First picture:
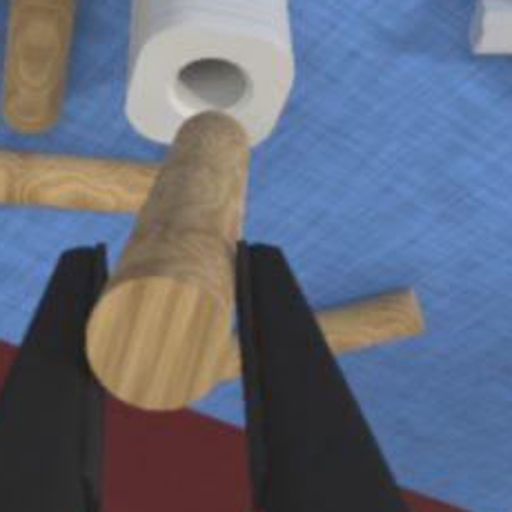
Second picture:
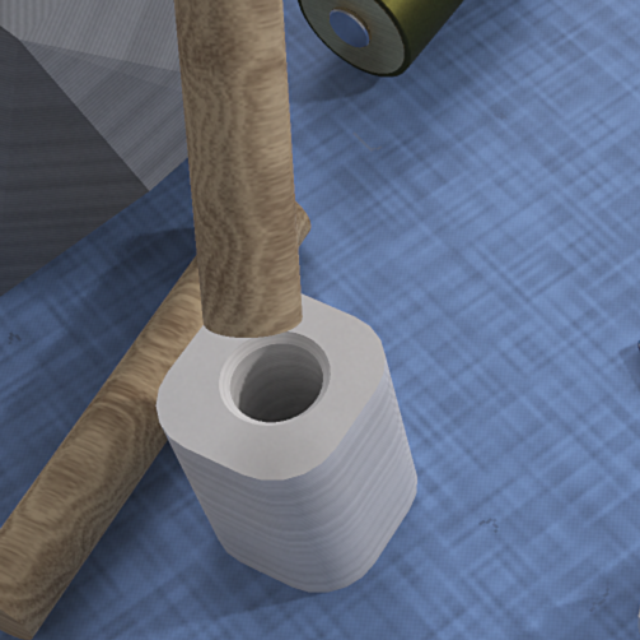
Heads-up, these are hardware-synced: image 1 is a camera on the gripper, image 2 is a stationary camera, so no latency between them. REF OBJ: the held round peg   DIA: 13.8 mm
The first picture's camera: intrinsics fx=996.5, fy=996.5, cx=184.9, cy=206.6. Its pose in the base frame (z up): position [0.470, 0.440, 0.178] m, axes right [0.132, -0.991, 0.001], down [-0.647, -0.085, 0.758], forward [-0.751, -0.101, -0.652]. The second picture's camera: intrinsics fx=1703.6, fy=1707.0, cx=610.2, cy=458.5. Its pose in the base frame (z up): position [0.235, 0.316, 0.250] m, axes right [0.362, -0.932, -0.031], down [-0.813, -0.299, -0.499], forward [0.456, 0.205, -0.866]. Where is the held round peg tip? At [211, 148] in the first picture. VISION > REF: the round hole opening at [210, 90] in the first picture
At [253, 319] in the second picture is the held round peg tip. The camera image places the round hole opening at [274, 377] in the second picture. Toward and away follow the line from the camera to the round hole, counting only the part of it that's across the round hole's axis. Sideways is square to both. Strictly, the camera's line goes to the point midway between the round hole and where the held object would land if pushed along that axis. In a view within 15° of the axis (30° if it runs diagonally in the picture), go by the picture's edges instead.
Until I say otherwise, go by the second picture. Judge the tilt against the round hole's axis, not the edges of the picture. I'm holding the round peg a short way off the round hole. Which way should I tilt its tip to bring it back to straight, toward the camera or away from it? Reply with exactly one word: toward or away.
away
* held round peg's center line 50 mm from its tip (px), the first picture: [189, 228]
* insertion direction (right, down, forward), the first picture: [0.00, -0.76, 0.65]
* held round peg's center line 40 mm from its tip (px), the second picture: [231, 34]
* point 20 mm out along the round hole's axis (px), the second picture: [245, 299]
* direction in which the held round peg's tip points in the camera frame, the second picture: [-0.02, 0.90, 0.44]
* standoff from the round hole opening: 15.2 mm
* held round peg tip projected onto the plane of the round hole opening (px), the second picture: [274, 377]
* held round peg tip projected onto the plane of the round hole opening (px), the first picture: [210, 90]
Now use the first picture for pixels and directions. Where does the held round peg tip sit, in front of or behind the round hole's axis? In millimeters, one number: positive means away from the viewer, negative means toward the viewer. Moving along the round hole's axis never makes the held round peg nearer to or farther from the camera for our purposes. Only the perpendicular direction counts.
0.0
